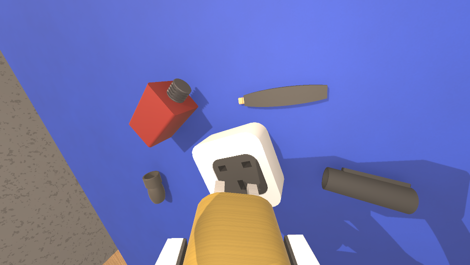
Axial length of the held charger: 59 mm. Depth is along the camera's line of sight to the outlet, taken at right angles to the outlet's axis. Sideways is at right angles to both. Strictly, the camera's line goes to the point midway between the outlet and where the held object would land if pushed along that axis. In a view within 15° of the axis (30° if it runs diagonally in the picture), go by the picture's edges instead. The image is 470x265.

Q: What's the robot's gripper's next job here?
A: Swing the held charger's rear end 21° to the left and 11° further from the camera, pivoting on its tip. Twist it 31° anticlockwise, as seen from its rear end. Shift the held charger 3.8 mm to the left and 2.7 mm nearer to the camera. Then slide it straight in.

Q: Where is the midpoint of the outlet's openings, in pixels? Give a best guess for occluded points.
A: x=238, y=177

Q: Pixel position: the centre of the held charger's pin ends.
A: x=234, y=195

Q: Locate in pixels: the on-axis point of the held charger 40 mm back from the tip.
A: x=235, y=256

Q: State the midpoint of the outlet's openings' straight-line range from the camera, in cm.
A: 12.9 cm

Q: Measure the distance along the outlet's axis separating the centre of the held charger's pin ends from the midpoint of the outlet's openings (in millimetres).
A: 15.6 mm

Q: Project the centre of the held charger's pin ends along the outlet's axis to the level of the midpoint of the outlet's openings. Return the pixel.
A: x=241, y=181

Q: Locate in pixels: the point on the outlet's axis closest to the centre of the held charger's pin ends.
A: x=230, y=189
